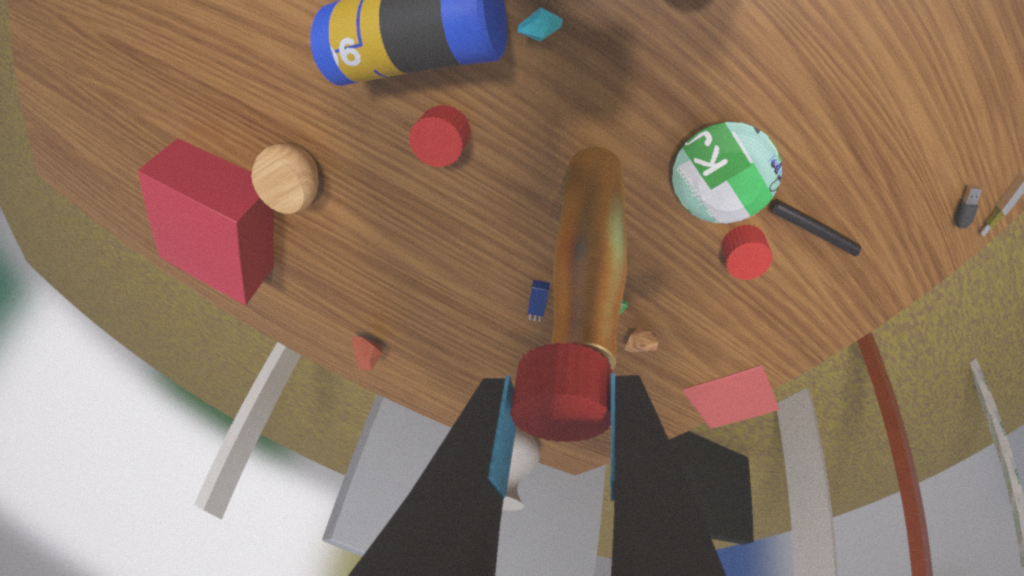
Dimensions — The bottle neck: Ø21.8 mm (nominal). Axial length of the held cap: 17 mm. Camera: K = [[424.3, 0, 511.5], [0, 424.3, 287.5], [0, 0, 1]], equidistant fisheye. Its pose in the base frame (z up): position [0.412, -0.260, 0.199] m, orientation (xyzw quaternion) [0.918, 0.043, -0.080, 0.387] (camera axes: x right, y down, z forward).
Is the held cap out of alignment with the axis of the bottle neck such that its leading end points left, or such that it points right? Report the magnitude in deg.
3° left
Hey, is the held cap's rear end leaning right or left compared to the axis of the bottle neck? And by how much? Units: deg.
3° right
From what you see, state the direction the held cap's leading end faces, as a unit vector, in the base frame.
[-0.05, -0.02, -1.00]
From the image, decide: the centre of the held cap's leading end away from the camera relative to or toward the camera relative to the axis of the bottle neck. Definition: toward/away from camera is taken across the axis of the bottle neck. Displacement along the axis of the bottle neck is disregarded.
Toward
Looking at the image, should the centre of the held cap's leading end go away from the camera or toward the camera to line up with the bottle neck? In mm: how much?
3.8 mm away
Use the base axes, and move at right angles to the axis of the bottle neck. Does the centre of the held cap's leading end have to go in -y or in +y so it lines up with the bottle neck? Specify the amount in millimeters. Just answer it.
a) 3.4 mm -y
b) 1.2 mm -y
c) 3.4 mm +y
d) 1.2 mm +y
a
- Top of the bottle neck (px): (581, 363)
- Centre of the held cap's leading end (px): (564, 372)
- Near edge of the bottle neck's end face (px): (584, 344)
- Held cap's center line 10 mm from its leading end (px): (562, 400)
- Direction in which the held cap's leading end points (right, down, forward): [0.13, -0.69, 0.71]
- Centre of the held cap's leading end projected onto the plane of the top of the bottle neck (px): (566, 355)
